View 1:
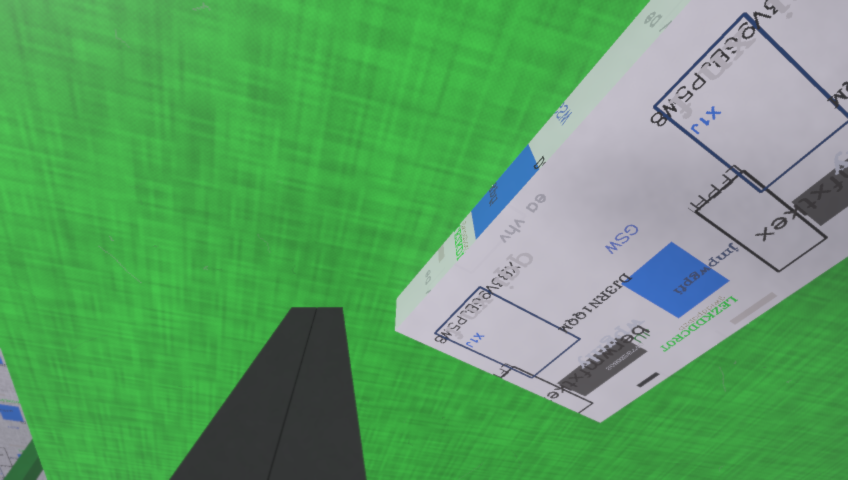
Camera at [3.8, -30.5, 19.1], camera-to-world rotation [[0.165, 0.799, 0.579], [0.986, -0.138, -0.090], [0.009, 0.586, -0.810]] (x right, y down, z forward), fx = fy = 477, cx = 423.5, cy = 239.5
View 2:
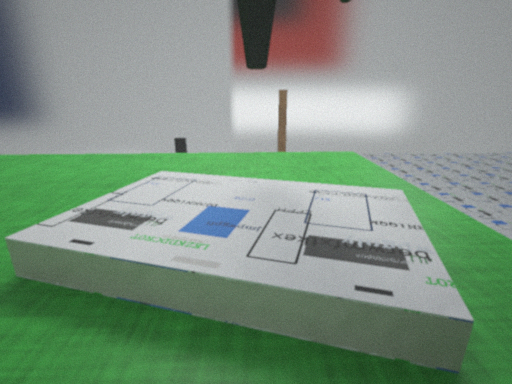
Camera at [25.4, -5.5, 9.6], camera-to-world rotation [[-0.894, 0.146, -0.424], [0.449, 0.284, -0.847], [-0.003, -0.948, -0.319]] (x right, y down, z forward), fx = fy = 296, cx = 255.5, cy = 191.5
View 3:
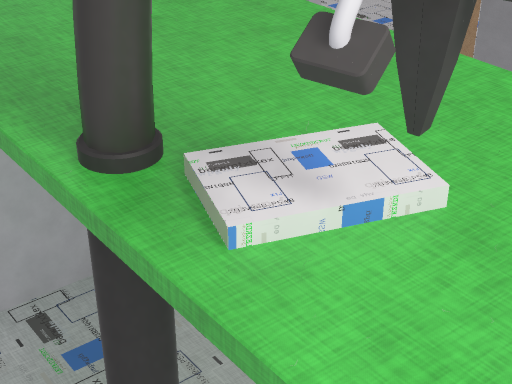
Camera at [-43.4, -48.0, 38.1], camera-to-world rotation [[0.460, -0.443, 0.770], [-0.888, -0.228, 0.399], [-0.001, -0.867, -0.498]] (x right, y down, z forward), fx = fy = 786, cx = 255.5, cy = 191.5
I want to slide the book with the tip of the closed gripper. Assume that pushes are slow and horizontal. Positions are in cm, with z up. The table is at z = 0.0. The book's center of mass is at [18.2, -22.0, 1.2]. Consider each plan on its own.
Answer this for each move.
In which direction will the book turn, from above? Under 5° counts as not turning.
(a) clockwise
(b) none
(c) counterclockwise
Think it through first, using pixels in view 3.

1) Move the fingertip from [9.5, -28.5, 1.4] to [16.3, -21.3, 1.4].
Center of mass: [311, 179]
Path: [339, 238] to [295, 184]
Looking along the push, its line passes 1.9 cm left of the center of mass.
Pushing on the left turns it clockwise.
Answer: a

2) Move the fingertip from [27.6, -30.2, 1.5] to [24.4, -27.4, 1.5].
Center of mass: [311, 179]
Path: [422, 154] to [385, 161]
Looking along the push, its line passes 0.1 cm right of the center of mass.
That leaves almost no lever to turn it.
Answer: b

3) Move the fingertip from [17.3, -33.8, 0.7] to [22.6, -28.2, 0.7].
Center of mass: [311, 179]
Path: [426, 217] to [386, 178]
Looking along the push, its line passes 7.4 cm right of the center of mass.
Pushing on the right turns it counterclockwise.
Answer: c

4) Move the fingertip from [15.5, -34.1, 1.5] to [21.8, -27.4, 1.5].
Center of mass: [311, 179]
Path: [424, 219] to [376, 172]
Looking along the push, its line passes 6.2 cm right of the center of mass.
Pushing on the right turns it counterclockwise.
Answer: c

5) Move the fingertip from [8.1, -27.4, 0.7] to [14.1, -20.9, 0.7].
Center of mass: [311, 179]
Path: [319, 250] to [282, 200]
Looking along the push, its line passes 3.8 cm left of the center of mass.
Pushing on the left turns it clockwise.
Answer: a
